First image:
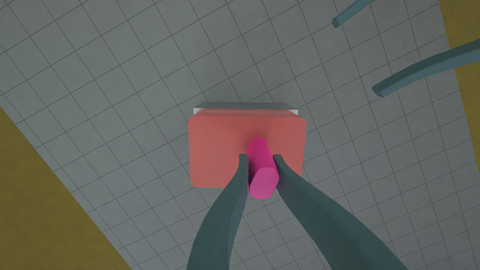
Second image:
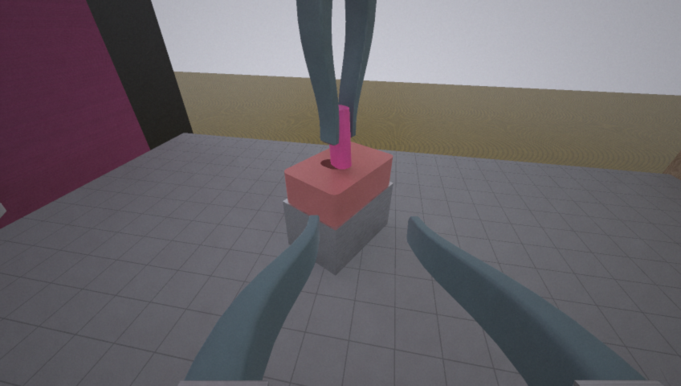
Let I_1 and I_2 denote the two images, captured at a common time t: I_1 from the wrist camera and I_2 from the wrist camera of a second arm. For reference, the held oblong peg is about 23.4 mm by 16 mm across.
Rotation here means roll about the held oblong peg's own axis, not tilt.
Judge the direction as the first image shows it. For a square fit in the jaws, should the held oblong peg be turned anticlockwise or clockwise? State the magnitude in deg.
21° anticlockwise
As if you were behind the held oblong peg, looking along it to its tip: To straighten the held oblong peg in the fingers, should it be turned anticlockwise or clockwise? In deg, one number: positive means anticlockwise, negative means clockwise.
21
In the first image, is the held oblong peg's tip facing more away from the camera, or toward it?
Away
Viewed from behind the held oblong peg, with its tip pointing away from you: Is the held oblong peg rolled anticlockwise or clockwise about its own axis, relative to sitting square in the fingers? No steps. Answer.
Clockwise
